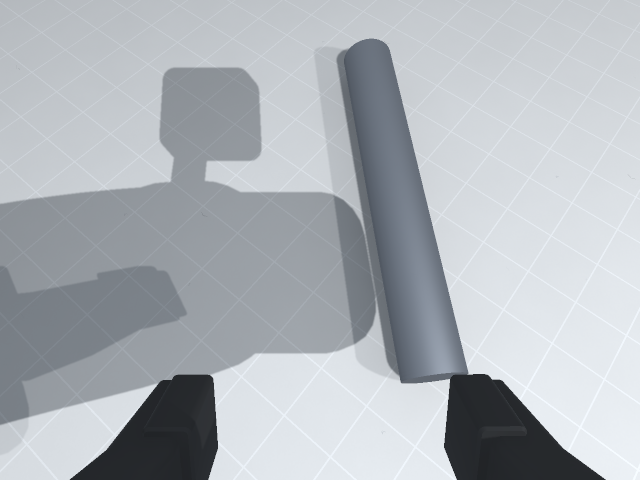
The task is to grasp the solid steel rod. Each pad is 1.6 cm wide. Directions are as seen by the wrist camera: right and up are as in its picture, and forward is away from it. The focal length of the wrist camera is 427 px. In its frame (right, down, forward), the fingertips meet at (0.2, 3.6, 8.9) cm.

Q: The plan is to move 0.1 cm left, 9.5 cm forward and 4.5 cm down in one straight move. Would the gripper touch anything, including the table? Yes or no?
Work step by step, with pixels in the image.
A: Path of the gripper's tip: (331, 412) to (323, 427)
Height above the table: 9.8 cm to -0.7 cm
After 9.3 cm, a finger hits the table at (262, 444).
Answer: Yes

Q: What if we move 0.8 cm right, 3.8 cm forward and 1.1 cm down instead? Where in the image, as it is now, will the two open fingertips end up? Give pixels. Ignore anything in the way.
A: (275, 396) and (437, 396)
